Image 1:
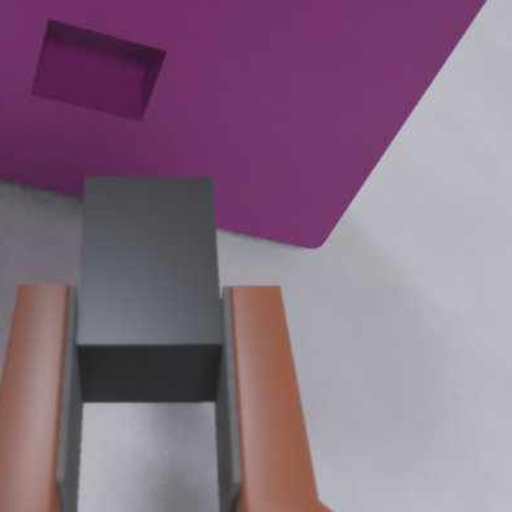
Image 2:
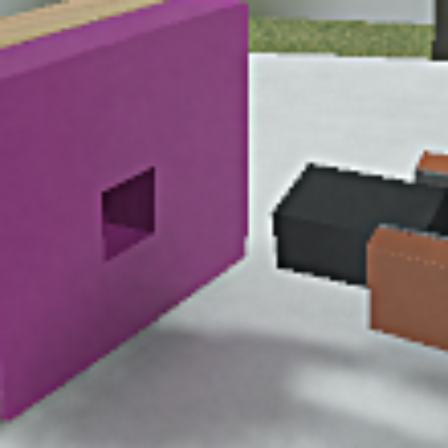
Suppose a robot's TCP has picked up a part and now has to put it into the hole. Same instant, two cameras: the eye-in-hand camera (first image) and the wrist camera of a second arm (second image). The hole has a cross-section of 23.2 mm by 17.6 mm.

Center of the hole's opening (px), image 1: [97, 73]
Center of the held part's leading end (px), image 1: [148, 210]
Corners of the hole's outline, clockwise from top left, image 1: [48, 18], [167, 51], [141, 122], [30, 94]
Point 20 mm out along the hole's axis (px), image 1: [93, 141]
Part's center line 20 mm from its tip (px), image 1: [149, 301]
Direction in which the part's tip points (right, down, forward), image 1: [0.00, -0.82, 0.57]
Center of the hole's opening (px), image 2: [129, 213]
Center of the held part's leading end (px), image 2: [293, 214]
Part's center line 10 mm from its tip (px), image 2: [333, 222]
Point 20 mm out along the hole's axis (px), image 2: [202, 228]
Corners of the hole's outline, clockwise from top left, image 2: [101, 192], [154, 166], [155, 233], [103, 263]
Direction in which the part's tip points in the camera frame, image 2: [-0.76, -0.21, 0.61]
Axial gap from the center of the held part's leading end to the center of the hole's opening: 38.6 mm
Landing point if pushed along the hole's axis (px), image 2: [150, 187]
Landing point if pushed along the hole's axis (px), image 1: [149, 69]
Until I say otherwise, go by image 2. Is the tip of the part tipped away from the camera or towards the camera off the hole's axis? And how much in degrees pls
1° towards
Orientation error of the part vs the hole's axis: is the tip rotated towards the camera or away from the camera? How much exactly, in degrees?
1° towards
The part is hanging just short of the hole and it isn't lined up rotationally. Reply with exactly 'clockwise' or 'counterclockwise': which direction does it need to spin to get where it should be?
clockwise
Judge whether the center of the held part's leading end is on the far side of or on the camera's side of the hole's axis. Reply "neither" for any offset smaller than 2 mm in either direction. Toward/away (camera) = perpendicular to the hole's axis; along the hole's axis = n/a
Far side
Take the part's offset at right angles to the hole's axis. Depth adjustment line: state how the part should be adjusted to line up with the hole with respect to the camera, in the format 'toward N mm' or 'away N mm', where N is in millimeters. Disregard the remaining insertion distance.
toward 7.3 mm
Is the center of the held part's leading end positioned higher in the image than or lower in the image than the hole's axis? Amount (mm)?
7.2 mm higher
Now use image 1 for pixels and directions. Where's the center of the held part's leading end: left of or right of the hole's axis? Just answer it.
Right
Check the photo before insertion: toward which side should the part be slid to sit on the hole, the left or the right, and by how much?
The left, 10.2 mm
